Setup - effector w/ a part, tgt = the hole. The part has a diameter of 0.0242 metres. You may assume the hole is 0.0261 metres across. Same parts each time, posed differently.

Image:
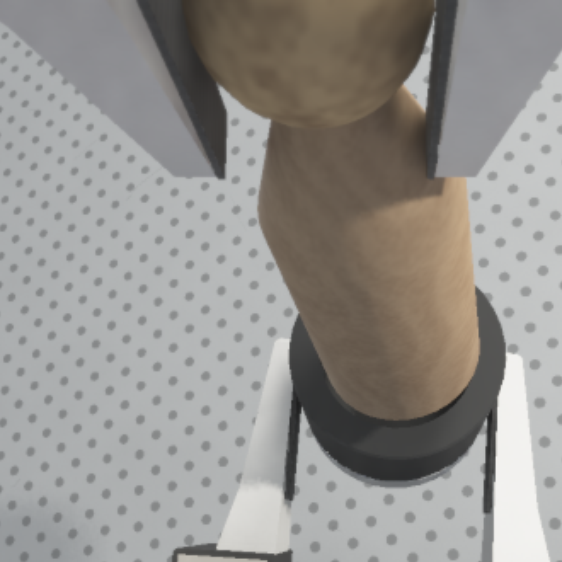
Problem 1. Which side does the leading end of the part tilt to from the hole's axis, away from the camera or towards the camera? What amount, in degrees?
11° towards
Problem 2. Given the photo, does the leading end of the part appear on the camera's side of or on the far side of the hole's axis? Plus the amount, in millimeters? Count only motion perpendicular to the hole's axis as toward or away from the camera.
2.6 mm to the camera's side
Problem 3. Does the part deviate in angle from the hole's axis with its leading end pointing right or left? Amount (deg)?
9° right
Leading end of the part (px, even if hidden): (401, 351)
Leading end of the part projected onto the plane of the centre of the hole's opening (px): (400, 366)
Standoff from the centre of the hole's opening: 8.0 mm

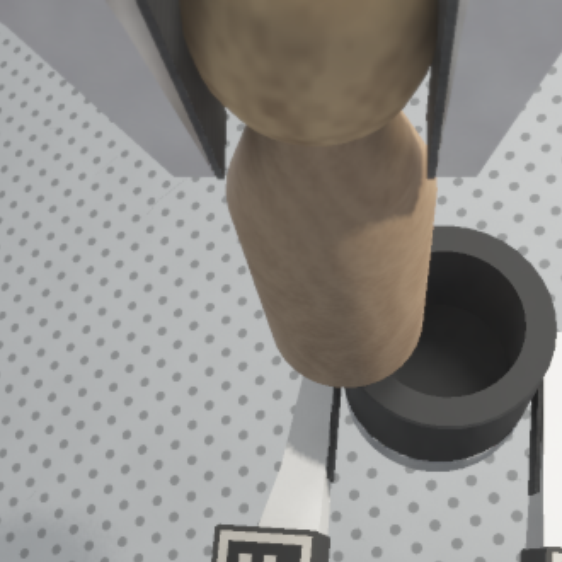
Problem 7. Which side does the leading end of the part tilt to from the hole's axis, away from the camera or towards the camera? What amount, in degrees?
0°
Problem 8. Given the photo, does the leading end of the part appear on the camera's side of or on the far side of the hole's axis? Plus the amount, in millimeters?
1.3 mm to the camera's side
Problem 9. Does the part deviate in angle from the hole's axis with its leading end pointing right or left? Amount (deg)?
0°
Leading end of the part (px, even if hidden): (346, 317)
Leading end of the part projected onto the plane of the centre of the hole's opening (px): (347, 325)
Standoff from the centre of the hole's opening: 3.3 mm

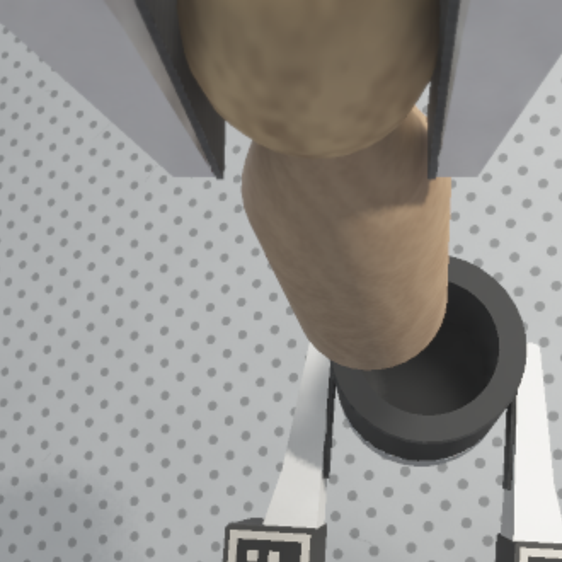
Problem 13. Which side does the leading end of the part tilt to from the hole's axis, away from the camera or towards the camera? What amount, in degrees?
2° towards
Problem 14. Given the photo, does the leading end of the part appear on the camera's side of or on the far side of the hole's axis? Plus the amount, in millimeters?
1.7 mm to the far side
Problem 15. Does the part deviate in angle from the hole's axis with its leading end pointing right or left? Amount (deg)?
4° right
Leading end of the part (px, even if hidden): (371, 298)
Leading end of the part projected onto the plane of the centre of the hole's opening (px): (372, 333)
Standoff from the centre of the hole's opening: 18.3 mm

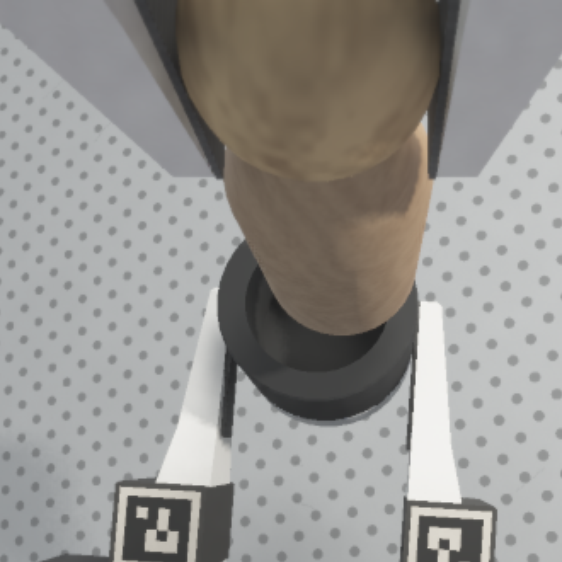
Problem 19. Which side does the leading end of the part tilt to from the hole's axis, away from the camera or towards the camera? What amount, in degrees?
4° away
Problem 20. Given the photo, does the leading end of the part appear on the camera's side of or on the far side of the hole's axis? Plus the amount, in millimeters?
0.6 mm to the far side
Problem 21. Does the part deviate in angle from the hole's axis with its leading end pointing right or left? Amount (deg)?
0°
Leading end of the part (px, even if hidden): (341, 262)
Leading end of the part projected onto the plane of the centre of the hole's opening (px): (346, 292)
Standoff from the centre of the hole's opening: 15.3 mm

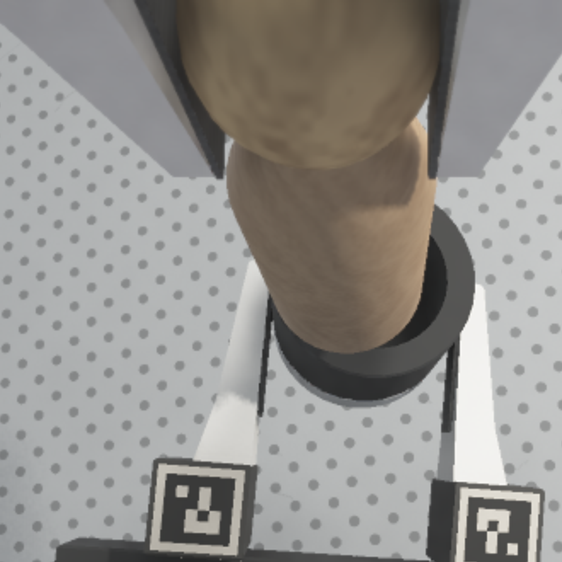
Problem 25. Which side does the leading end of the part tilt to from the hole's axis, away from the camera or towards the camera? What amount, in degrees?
2° away
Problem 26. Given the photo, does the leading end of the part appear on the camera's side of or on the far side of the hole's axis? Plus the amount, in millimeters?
5.9 mm to the camera's side
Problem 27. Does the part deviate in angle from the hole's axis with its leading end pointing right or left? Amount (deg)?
7° right
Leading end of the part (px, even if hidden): (347, 280)
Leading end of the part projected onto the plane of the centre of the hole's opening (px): (342, 300)
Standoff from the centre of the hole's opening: 10.3 mm

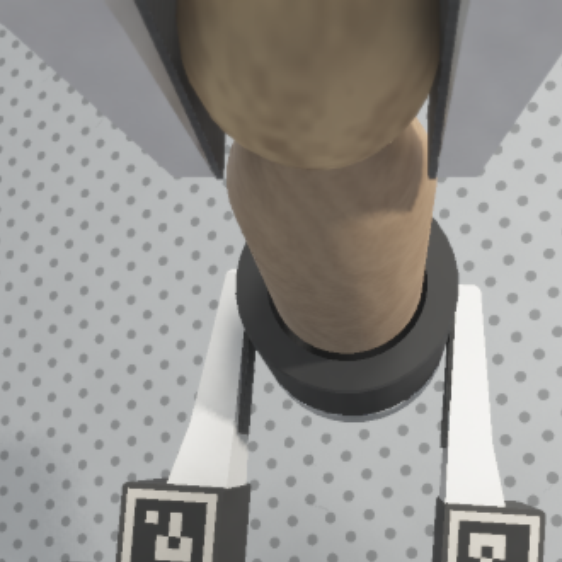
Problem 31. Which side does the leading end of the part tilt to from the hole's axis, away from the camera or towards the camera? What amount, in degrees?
0°
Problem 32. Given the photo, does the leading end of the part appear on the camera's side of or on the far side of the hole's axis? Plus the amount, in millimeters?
0.0 mm
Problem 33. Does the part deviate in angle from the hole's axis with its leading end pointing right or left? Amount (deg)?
0°
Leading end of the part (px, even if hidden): (347, 280)
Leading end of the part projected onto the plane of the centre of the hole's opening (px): (347, 282)
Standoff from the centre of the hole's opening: 0.9 mm

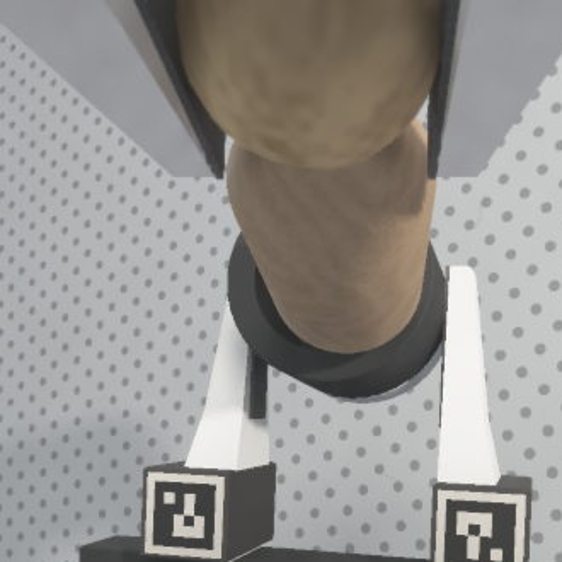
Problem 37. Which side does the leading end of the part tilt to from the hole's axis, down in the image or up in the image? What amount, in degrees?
3° down
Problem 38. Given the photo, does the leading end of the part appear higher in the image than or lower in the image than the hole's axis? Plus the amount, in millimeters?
2.8 mm lower
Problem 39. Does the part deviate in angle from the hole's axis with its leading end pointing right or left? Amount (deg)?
11° left
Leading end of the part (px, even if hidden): (347, 280)
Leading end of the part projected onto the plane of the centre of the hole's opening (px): (354, 290)
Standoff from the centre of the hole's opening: 5.5 mm

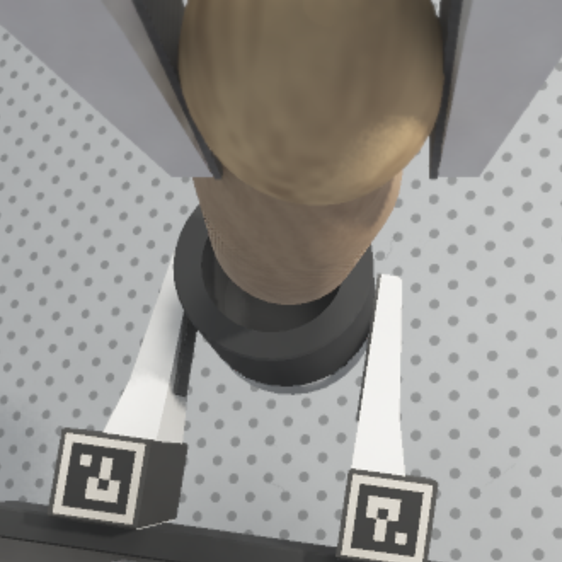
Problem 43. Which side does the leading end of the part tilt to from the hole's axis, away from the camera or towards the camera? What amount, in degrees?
14° away
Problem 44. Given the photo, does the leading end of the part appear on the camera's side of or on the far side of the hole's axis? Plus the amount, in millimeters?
2.2 mm to the camera's side
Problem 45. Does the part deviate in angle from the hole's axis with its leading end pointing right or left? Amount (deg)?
5° left
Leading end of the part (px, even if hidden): (286, 229)
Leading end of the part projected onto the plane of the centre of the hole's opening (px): (298, 266)
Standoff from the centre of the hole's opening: 16.5 mm
